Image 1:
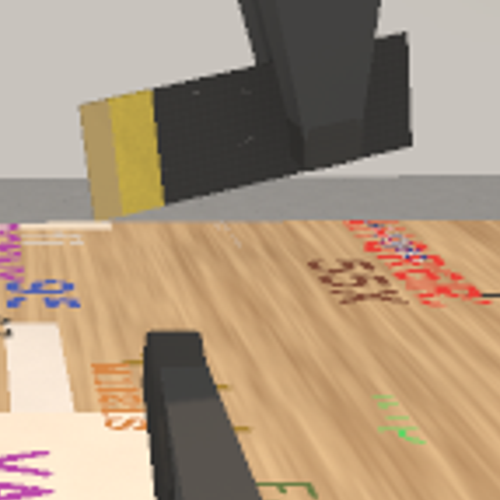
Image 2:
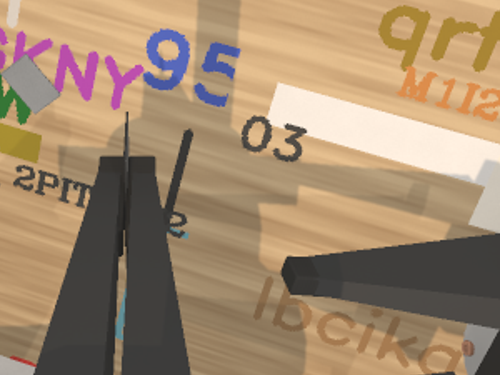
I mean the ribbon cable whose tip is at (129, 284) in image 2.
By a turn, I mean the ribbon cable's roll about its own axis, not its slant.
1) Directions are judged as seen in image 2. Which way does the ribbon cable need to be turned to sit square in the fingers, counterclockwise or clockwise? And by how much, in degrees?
0°
